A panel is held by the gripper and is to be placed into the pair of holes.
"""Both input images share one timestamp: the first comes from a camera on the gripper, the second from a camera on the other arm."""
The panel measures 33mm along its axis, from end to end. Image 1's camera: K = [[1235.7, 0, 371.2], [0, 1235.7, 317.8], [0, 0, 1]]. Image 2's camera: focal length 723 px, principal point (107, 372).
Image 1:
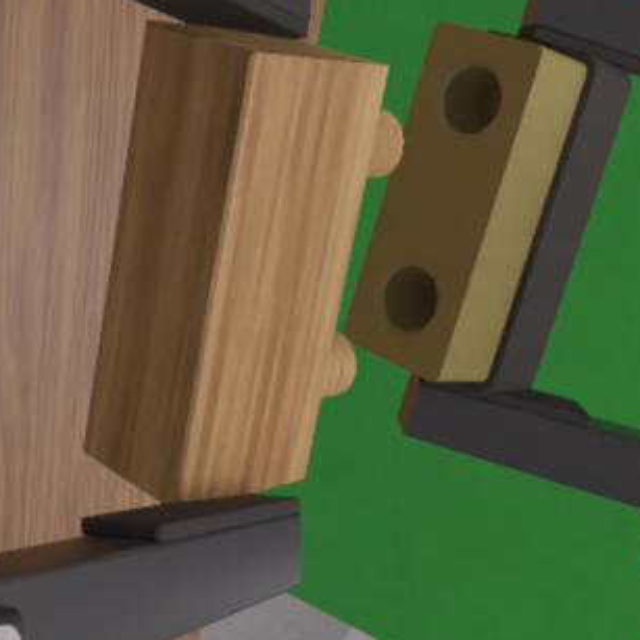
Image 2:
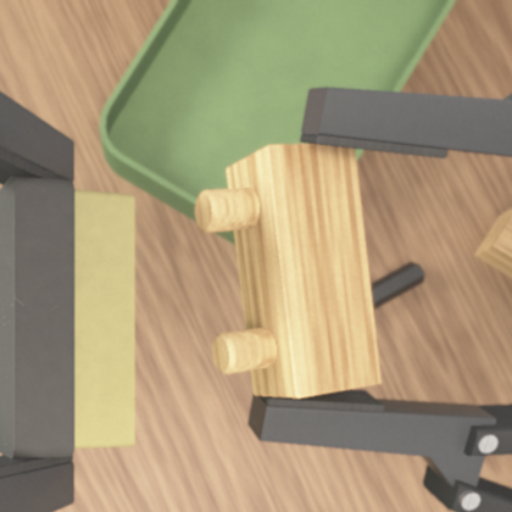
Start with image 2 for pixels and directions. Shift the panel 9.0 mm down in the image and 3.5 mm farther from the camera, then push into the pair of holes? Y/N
No. Tilt the panel's back end 8° down in the image, pivoting on its leading end. Then make that move, and slide it straight in.

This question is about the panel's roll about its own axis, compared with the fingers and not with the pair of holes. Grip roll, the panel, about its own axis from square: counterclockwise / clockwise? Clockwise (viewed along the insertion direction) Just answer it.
Clockwise

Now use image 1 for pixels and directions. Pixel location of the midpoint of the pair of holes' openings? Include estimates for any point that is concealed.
(436, 200)

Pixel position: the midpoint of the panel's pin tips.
(356, 255)

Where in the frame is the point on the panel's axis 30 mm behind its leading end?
(181, 268)

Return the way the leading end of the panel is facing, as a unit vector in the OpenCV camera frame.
[0.64, -0.09, 0.76]

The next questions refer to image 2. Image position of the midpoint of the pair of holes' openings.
(117, 323)

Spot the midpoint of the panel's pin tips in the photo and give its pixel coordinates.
(212, 283)

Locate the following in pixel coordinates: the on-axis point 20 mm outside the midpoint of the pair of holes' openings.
(204, 325)

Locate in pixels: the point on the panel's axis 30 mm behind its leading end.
(331, 270)

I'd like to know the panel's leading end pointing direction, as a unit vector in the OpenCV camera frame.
[-0.94, 0.14, -0.32]

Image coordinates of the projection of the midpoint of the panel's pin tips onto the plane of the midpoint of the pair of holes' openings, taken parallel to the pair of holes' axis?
(124, 279)

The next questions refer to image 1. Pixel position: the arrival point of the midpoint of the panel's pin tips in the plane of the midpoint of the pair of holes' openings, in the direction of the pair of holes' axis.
(442, 266)
